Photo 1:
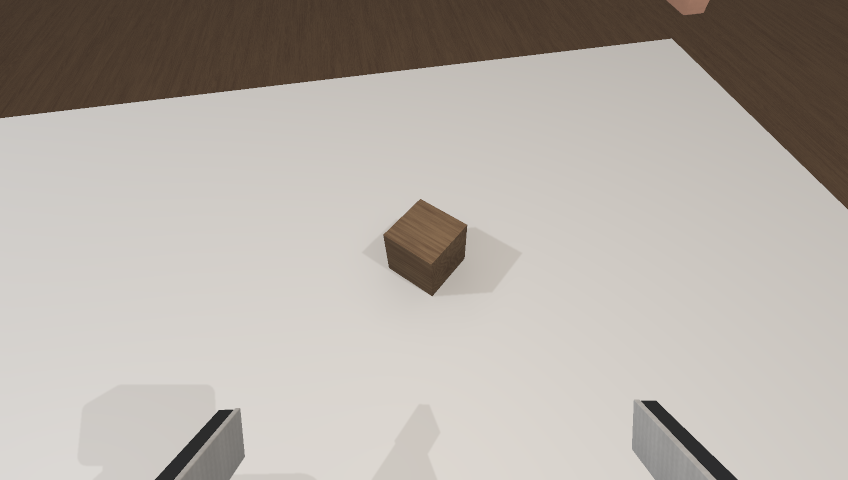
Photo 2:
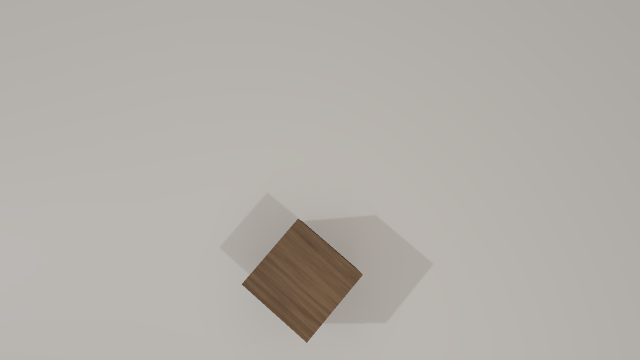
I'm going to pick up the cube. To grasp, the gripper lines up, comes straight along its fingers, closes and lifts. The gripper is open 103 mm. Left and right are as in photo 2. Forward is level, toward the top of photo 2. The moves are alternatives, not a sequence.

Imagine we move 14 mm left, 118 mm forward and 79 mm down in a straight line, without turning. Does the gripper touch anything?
No.

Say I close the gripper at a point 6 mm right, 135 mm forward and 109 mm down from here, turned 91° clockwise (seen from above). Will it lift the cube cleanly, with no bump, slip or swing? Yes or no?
Yes

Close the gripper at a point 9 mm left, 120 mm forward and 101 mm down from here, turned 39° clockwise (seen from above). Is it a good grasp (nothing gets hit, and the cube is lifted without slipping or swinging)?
Yes.

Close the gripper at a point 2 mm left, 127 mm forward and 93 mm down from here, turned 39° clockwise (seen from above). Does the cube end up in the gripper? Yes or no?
Yes

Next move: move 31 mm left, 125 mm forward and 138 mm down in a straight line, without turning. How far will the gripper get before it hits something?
About 151 mm

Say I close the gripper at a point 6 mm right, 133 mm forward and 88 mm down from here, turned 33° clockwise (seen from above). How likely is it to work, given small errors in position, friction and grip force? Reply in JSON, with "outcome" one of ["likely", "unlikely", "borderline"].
{"outcome": "likely"}

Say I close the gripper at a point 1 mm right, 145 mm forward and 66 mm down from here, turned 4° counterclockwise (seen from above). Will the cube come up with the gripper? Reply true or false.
false

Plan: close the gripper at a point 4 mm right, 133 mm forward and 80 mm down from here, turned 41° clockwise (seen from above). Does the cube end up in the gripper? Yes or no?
Yes

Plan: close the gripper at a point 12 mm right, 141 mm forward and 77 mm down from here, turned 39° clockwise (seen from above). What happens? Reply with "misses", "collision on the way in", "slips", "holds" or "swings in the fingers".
holds
